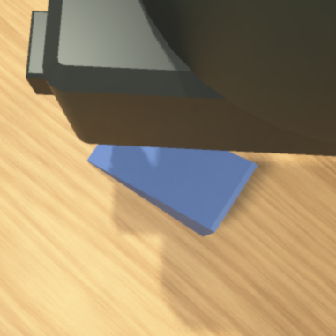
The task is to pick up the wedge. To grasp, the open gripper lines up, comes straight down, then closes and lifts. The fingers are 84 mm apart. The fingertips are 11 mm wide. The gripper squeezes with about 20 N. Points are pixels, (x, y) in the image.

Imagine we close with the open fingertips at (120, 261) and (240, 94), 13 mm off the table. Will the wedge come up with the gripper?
Yes
